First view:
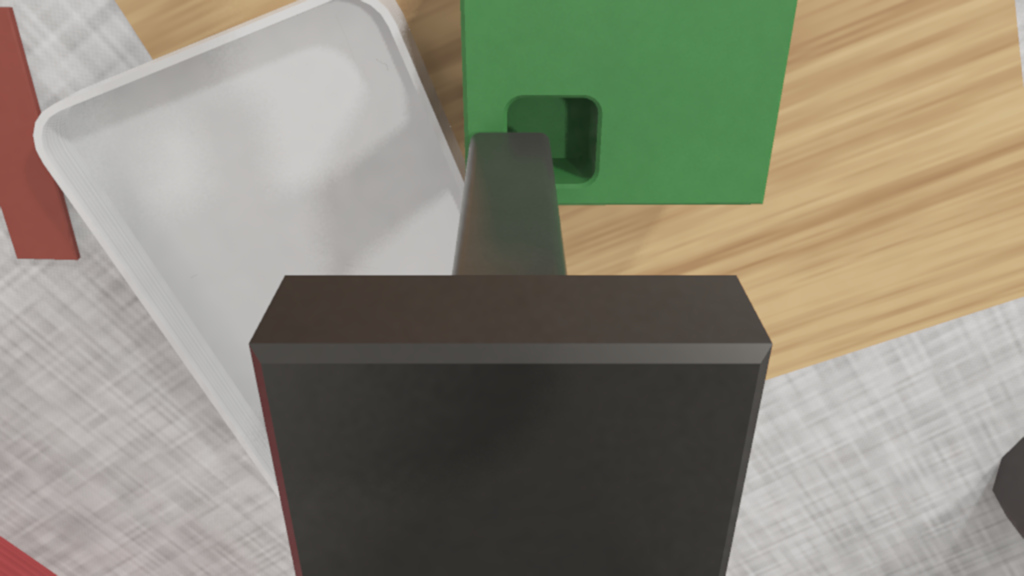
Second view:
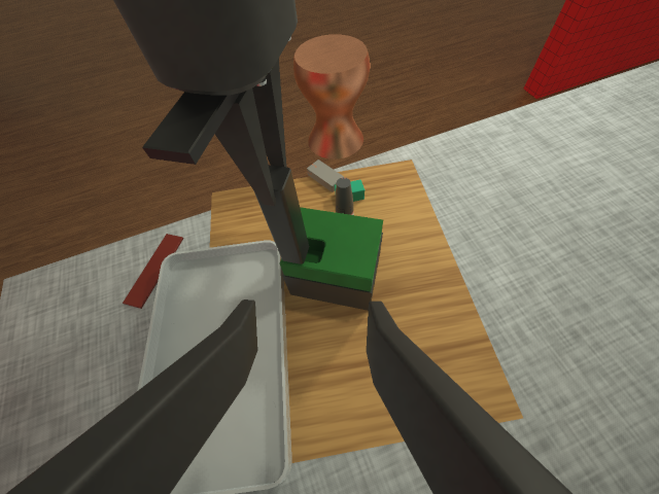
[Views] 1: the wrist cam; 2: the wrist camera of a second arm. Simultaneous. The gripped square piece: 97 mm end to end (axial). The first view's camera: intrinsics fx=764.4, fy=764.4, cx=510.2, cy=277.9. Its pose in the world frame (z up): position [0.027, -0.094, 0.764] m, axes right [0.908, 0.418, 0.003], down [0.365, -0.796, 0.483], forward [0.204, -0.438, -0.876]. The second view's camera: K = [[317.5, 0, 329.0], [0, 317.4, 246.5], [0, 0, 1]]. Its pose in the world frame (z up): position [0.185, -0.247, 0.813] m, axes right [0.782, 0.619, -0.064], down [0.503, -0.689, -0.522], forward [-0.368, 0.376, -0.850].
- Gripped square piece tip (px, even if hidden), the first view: [509, 169]
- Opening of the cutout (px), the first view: [552, 143]
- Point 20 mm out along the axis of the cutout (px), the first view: [556, 169]
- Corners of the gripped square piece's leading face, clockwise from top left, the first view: [472, 134], [547, 134], [545, 202], [474, 202]
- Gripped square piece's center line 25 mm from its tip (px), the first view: [509, 206]
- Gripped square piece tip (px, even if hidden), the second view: [295, 252]
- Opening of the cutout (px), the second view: [309, 249]
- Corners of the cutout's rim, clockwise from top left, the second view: [300, 236], [326, 240], [319, 263], [293, 258]
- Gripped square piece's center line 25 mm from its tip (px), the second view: [290, 237]
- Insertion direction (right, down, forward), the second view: [0.06, 0.52, 0.85]
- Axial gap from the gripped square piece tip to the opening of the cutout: 2.0 mm
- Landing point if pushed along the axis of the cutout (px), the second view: [296, 253]
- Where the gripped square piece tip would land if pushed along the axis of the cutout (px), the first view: [509, 166]
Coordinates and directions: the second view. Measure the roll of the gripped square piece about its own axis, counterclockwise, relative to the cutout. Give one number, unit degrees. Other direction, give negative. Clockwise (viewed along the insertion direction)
-0.1
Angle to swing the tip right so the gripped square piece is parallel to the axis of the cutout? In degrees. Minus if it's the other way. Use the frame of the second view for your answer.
-0.3
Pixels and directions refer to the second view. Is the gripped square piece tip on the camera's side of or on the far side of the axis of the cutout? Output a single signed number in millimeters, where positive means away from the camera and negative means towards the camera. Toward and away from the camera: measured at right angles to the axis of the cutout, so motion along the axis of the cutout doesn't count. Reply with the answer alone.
-0.4
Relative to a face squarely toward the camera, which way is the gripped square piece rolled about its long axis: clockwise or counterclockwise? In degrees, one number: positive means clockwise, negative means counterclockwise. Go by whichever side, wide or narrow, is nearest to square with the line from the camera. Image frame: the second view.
31.9
